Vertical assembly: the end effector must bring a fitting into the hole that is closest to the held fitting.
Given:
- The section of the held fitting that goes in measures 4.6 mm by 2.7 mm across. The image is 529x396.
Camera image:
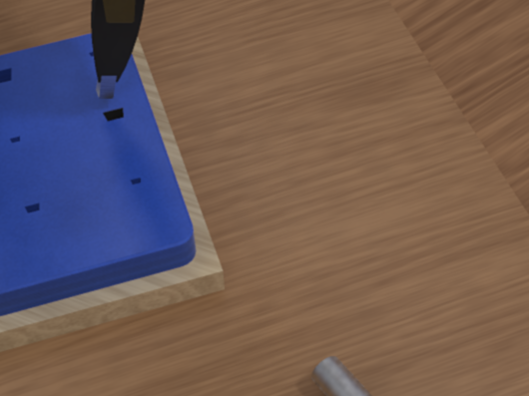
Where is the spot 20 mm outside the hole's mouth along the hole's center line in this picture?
(103, 59)

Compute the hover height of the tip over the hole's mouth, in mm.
5.3 mm

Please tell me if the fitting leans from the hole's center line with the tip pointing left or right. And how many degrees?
left, 12°

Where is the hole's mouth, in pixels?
(114, 114)

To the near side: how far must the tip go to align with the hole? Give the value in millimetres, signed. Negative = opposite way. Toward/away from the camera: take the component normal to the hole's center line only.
2.3

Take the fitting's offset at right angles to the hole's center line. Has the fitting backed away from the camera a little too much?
Yes

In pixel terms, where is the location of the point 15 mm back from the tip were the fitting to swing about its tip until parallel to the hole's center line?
(96, 52)

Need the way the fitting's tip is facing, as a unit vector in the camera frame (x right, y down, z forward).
[-0.19, 0.46, 0.87]

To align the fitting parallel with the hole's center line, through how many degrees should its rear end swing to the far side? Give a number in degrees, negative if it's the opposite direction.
8

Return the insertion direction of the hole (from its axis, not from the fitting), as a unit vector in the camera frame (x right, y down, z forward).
[0.04, 0.54, 0.84]

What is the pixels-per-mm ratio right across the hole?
3.8

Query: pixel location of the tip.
(105, 95)

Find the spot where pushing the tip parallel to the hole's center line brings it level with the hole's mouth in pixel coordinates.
(108, 109)

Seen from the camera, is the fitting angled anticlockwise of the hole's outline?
No

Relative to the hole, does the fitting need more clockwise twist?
No.

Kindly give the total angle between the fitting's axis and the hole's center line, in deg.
14°
